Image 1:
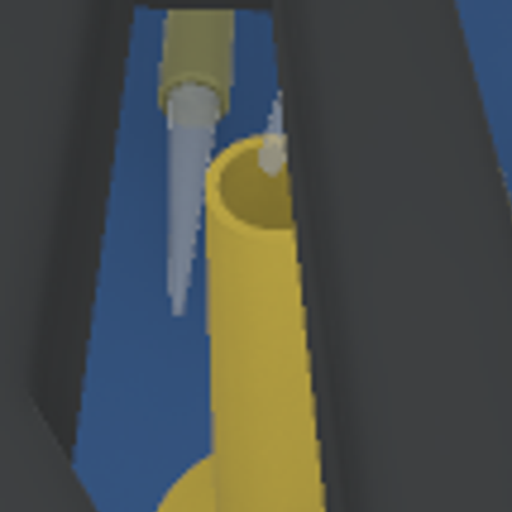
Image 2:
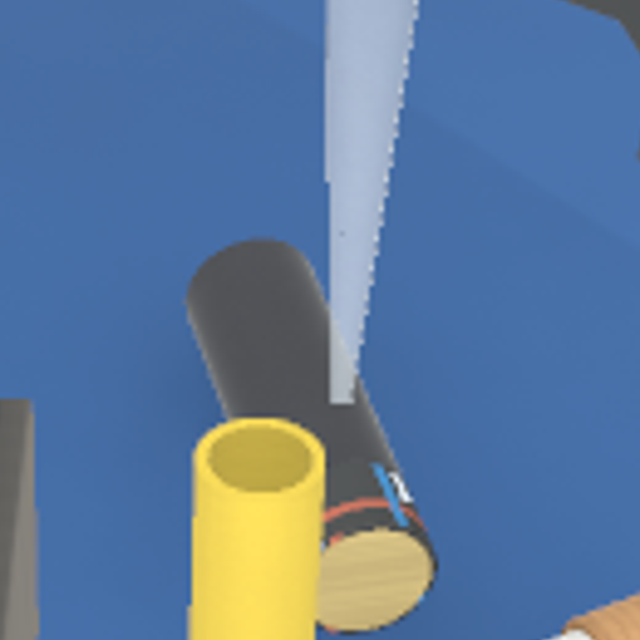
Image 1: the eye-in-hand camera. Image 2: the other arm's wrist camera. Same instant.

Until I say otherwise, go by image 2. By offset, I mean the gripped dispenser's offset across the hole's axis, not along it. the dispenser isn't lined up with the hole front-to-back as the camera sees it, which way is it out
forward, toward the camera
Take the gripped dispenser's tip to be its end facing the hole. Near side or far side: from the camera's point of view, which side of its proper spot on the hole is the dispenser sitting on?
Near side
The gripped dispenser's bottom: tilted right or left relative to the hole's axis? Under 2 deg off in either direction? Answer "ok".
ok
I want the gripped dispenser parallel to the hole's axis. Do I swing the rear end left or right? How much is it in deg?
left, 1.0 deg
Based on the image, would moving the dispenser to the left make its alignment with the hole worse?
No
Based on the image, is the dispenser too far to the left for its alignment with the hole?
No
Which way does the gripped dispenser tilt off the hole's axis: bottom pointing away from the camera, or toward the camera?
toward
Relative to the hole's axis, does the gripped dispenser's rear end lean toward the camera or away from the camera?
away
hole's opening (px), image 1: (274, 186)
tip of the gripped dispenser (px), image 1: (268, 166)
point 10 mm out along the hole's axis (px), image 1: (273, 103)
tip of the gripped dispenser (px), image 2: (340, 401)
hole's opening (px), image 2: (260, 459)
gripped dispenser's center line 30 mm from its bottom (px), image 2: (364, 93)
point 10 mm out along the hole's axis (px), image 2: (263, 380)
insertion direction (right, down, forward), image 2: [0.03, 0.75, 0.66]
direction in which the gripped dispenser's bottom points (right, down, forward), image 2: [-0.03, 0.93, 0.36]
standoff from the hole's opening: 0.011 m
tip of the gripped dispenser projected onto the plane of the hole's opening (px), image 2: (335, 486)
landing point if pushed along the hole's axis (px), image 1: (269, 257)
